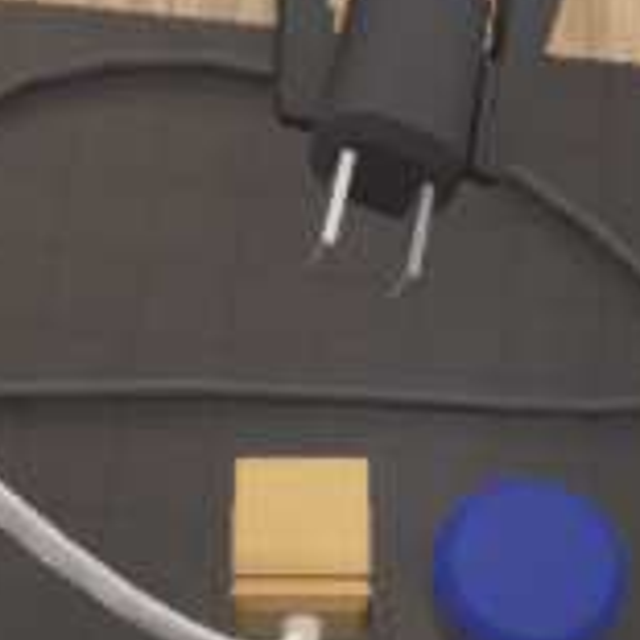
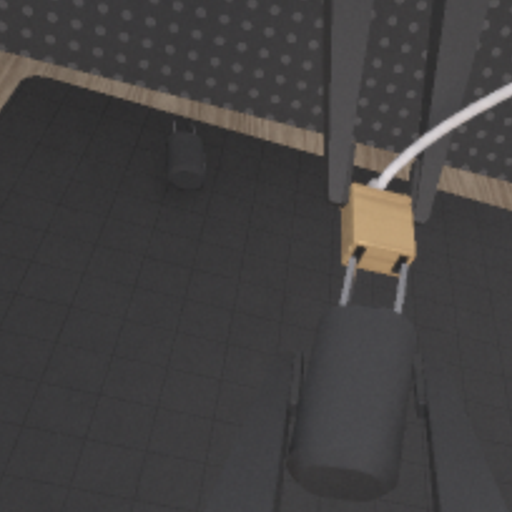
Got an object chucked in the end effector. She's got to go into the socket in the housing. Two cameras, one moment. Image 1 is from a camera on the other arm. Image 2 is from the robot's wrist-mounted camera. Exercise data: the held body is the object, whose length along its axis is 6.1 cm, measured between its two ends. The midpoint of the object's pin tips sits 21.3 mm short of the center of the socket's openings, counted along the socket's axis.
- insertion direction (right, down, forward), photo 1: [0.00, 0.86, -0.51]
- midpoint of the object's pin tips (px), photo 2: (378, 268)
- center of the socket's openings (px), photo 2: (378, 260)
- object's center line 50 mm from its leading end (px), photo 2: (347, 439)
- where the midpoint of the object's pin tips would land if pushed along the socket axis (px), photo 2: (375, 205)
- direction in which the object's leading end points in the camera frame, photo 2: [0.14, -0.77, 0.62]
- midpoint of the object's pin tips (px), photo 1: (362, 272)
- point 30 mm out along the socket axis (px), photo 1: (301, 317)
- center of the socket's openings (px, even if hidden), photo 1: (301, 477)
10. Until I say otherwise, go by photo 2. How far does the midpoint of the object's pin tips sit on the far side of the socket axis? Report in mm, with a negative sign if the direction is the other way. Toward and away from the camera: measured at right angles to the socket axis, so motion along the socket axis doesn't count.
-21
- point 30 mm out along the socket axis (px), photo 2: (383, 347)
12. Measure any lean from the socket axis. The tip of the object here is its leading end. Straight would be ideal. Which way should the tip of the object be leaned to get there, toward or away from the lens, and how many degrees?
Toward the lens, 4°
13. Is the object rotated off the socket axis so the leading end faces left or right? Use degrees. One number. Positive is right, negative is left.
9
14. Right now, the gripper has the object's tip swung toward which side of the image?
Right
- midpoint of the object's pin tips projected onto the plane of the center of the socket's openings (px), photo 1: (365, 394)
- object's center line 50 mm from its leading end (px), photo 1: (412, 35)
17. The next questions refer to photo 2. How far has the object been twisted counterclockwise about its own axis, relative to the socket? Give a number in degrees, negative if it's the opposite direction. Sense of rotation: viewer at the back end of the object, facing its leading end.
20
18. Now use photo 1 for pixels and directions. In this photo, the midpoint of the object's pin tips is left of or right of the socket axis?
right
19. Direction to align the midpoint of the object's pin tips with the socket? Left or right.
left
